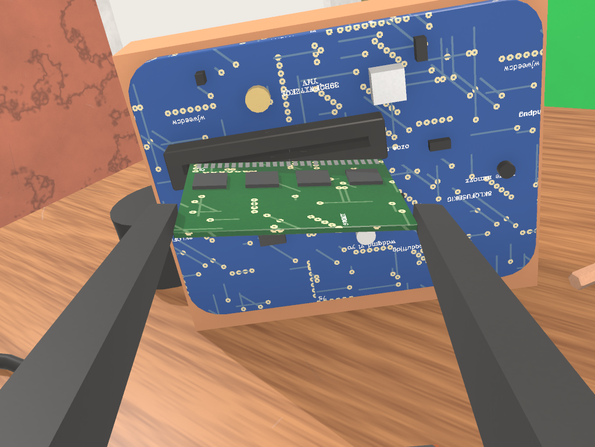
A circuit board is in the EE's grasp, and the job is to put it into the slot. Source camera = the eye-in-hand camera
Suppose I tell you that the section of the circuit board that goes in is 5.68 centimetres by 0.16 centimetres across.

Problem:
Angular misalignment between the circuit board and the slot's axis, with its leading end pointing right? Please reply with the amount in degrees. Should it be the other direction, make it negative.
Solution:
-4
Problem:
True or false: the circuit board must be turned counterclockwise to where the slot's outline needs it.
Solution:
True
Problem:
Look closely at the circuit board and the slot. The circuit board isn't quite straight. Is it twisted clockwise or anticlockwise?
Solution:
clockwise
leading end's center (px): (286, 163)
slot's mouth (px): (275, 155)
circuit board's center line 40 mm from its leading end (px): (296, 226)
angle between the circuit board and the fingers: 4°
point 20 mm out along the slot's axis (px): (273, 182)
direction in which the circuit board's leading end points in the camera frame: [-0.07, -0.47, 0.88]
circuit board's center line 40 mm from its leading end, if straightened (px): (284, 227)
